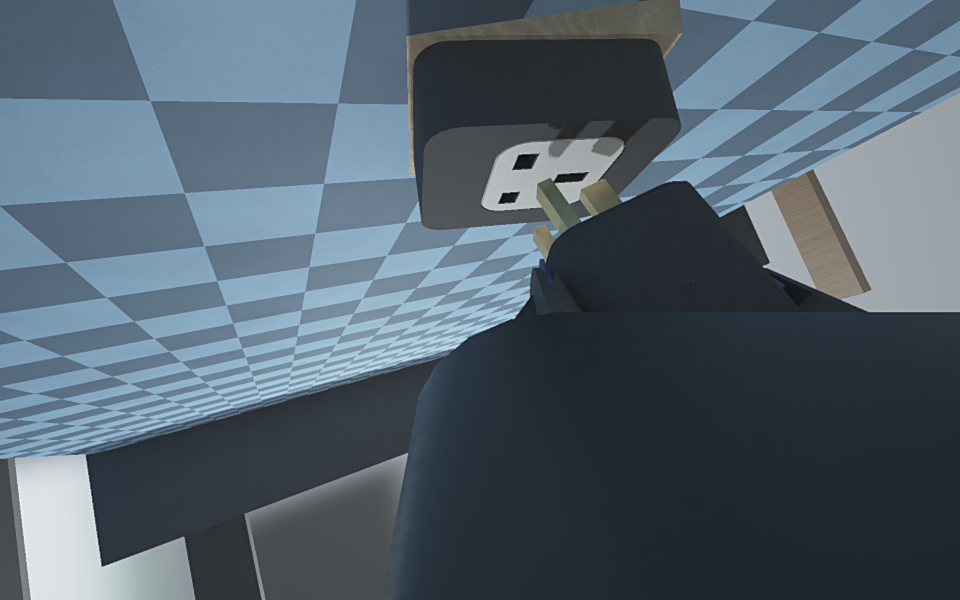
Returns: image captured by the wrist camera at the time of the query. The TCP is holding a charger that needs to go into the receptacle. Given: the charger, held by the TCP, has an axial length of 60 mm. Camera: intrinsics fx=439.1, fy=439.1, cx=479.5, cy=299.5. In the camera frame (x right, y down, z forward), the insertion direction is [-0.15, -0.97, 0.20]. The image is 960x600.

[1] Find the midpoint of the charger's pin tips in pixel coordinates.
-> (568, 197)
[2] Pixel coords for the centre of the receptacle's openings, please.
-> (546, 179)
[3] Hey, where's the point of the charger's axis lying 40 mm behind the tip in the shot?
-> (648, 310)
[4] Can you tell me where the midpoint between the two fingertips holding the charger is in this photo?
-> (637, 286)
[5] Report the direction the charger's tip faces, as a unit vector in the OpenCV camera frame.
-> [-0.44, -0.81, 0.38]
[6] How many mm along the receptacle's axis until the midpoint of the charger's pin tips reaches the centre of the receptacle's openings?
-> 8 mm
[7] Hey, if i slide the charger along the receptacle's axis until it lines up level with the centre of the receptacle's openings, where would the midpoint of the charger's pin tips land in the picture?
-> (563, 173)
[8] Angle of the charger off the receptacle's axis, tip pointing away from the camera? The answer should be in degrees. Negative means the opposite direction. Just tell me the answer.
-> 7.6
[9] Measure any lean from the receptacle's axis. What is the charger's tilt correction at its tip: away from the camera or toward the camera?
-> The tip needs 7.6° toward the camera.
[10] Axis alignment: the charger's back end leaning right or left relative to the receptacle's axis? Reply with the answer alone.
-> Right
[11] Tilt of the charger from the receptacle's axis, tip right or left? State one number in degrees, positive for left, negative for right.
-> 20.4
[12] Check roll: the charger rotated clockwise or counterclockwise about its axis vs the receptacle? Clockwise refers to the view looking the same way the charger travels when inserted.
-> Counterclockwise
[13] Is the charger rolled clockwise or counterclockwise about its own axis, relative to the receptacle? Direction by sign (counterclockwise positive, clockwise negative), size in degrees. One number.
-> 8.7
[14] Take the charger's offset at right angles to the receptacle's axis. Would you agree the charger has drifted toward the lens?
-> Yes
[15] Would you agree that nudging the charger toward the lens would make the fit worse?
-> Yes
